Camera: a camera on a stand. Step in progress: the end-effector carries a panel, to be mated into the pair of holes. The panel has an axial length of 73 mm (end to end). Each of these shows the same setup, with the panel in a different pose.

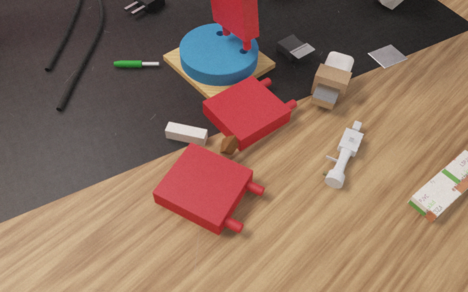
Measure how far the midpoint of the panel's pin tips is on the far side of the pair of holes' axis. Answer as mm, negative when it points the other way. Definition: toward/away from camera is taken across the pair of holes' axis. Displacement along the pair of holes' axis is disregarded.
-11
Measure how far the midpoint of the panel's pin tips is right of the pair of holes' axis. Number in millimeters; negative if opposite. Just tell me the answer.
+5
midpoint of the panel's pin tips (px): [236, 41]
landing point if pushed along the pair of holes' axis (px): [236, 49]
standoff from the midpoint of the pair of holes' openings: 10 mm

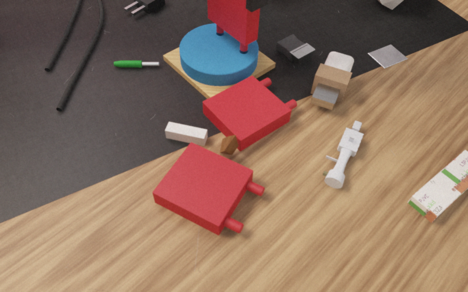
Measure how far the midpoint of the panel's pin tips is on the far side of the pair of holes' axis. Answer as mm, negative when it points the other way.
0
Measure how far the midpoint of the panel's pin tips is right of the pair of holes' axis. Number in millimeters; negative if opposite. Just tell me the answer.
0
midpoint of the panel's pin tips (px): [231, 40]
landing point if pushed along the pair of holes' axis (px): [231, 42]
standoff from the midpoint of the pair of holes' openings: 2 mm

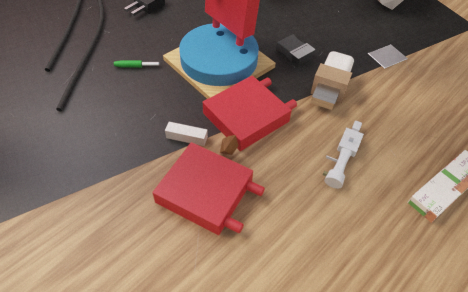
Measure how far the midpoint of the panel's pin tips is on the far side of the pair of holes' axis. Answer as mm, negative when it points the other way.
+4
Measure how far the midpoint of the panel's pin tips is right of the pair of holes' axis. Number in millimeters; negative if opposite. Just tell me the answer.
-4
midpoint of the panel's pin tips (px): [227, 35]
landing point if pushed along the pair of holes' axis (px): [227, 39]
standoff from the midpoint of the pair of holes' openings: 6 mm

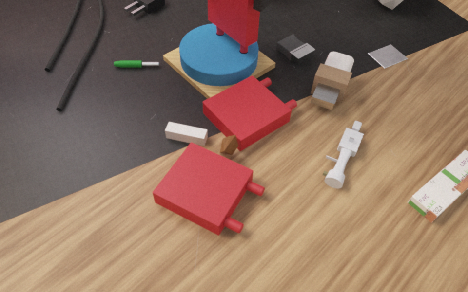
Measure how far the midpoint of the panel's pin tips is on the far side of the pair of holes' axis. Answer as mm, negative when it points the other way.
0
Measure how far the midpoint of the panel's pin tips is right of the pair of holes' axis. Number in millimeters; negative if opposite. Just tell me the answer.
0
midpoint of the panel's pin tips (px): [231, 41]
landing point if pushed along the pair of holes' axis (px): [231, 42]
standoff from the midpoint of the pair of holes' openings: 0 mm
